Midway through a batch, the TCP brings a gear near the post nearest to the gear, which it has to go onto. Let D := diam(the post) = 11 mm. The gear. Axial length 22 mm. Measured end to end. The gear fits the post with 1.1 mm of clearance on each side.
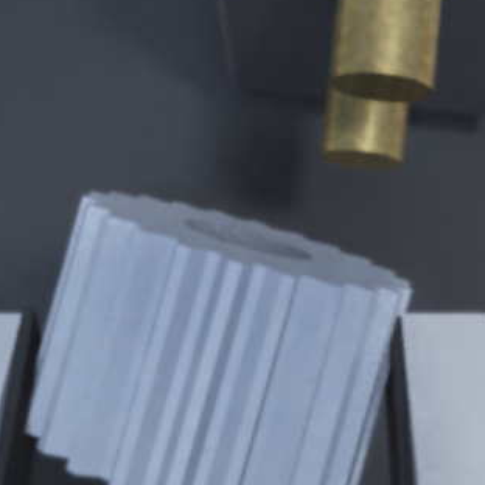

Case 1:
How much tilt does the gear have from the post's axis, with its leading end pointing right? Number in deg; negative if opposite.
9.2

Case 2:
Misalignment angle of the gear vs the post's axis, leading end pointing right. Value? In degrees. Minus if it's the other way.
9.2

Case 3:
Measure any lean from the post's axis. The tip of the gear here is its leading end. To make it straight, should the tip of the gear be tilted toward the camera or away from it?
The tip should be tilted 15.2° away from the camera.

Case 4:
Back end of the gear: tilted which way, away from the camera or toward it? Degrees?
Away from the camera, 15.2°

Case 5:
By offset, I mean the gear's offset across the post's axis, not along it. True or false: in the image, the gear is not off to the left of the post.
False

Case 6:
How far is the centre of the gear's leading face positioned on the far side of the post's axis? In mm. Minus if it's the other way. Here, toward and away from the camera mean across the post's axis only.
-4

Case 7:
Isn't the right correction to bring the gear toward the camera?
No

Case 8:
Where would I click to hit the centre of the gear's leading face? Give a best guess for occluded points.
[248, 239]

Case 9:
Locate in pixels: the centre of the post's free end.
[381, 87]

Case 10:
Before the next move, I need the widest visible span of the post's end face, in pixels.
103 px

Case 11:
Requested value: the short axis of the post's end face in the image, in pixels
28 px

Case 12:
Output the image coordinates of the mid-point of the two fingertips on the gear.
[214, 337]

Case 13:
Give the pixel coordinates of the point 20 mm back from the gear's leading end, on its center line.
[193, 434]

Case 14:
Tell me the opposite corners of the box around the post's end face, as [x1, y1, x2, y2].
[330, 72, 433, 102]

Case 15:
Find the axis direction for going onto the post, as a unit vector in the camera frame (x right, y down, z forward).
[0.12, -0.95, 0.29]

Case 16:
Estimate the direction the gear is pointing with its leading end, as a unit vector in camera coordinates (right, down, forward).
[0.27, -0.96, 0.02]

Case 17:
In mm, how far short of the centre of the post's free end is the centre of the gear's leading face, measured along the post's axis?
18 mm

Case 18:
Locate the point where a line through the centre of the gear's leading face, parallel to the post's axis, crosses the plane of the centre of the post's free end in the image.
[270, 65]
